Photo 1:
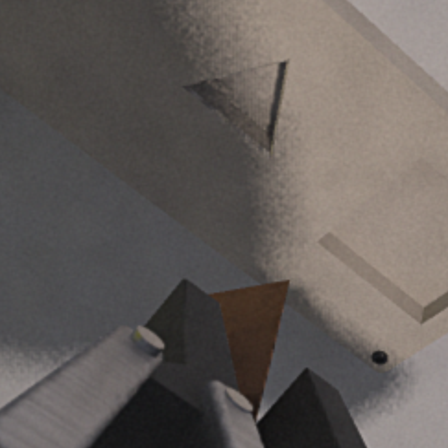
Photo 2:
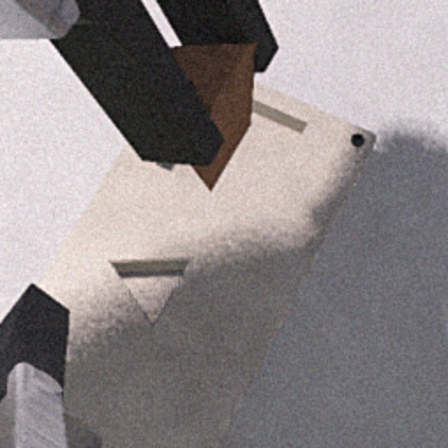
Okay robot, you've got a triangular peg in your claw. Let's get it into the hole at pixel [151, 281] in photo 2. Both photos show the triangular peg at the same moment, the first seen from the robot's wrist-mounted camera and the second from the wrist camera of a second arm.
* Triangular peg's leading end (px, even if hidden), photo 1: [248, 310]
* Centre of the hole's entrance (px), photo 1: [247, 102]
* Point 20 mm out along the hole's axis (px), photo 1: [226, 149]
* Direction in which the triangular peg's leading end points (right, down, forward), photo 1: [0.18, -0.69, 0.70]
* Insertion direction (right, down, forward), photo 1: [0.22, -0.69, 0.69]
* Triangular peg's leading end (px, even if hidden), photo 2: [208, 150]
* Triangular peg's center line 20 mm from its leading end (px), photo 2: [208, 102]
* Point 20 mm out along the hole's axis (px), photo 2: [148, 251]
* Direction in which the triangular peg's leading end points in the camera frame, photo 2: [-0.01, 0.34, 0.94]
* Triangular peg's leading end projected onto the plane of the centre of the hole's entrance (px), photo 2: [206, 238]
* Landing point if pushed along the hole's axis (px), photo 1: [294, 179]
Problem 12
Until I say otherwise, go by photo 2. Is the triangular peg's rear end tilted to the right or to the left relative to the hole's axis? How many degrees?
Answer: 0°
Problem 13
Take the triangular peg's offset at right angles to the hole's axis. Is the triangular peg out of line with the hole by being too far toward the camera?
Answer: No
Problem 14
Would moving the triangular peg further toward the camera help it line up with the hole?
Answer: Yes
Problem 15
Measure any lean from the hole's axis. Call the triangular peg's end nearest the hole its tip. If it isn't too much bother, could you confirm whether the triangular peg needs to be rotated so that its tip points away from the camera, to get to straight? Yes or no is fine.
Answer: Yes
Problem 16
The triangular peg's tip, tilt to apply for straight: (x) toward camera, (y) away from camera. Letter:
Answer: y
